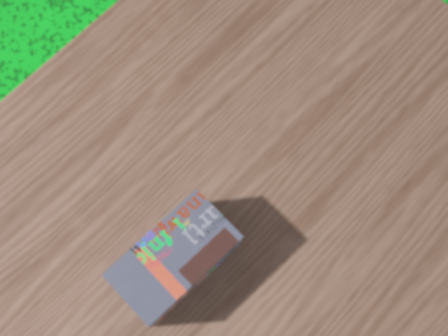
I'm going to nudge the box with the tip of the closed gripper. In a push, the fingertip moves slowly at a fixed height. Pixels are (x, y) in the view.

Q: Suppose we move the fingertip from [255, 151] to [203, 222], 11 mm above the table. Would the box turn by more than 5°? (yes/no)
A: no
